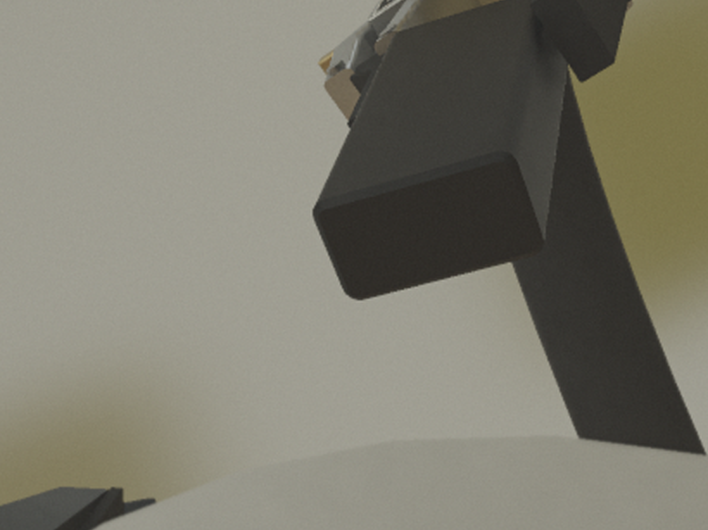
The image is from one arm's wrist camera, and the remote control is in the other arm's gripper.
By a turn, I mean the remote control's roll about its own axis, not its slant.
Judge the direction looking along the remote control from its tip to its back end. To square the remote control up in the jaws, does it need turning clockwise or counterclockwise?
counterclockwise

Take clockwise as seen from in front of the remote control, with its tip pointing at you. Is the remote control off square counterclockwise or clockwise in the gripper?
clockwise

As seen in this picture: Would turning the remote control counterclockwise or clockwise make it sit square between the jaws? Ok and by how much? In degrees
counterclockwise, 16°

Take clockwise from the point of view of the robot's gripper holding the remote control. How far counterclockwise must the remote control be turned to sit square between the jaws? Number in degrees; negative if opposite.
-16

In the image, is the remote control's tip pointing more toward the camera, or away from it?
toward
